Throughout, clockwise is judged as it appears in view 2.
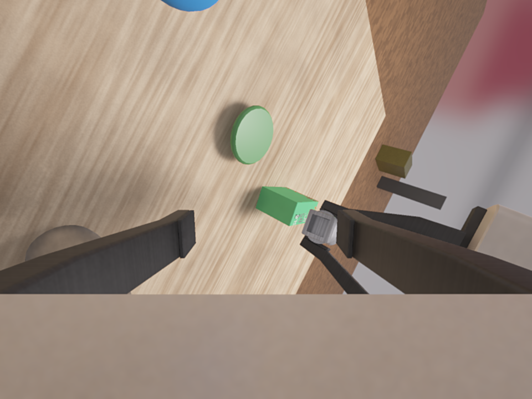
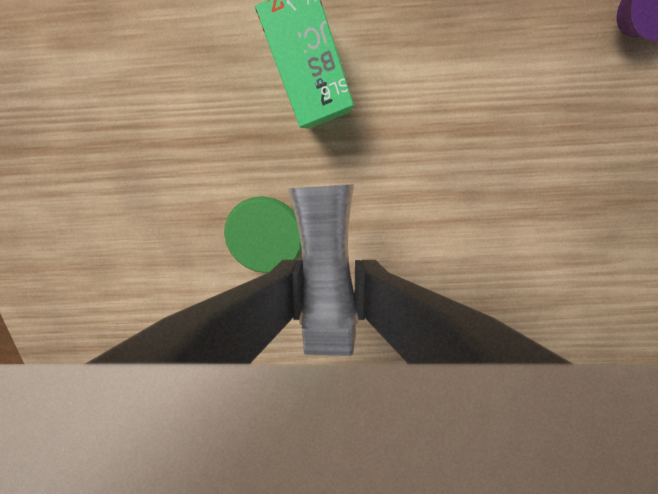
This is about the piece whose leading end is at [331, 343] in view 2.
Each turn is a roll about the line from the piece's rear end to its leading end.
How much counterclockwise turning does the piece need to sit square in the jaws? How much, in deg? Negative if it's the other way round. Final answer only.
9

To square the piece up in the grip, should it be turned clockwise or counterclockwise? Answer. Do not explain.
Counterclockwise
